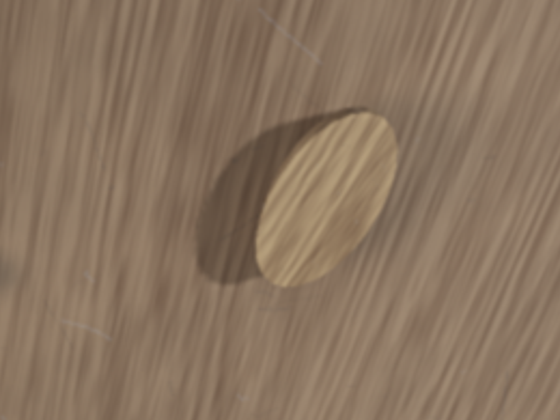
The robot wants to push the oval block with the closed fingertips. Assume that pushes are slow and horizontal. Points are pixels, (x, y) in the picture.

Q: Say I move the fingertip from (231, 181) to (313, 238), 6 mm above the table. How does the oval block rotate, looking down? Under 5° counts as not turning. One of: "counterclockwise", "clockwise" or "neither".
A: counterclockwise

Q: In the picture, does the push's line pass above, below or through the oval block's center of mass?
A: Below it

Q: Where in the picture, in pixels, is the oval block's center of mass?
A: (323, 196)
